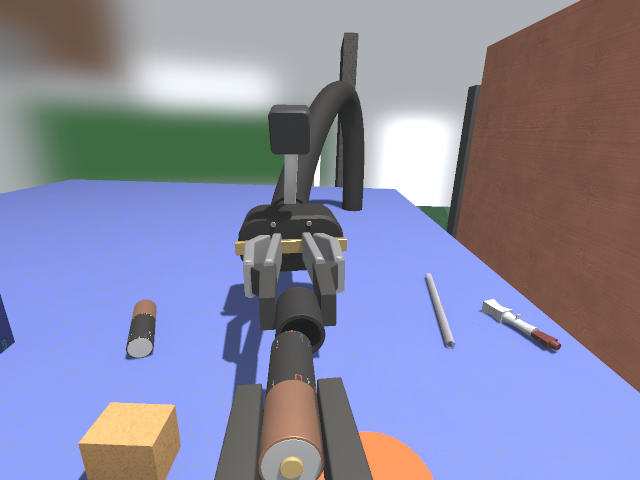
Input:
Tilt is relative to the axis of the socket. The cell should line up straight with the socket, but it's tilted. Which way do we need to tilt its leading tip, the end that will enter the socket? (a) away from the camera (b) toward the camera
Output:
b

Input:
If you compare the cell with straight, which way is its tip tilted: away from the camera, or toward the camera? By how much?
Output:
Away from the camera, 6 degrees

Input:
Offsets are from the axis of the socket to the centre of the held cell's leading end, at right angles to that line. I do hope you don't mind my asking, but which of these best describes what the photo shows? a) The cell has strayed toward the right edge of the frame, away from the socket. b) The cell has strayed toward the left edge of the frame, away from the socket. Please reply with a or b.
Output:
b

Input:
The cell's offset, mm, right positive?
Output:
-5 mm

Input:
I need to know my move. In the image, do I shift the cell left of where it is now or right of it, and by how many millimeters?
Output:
Right of it, 5 mm
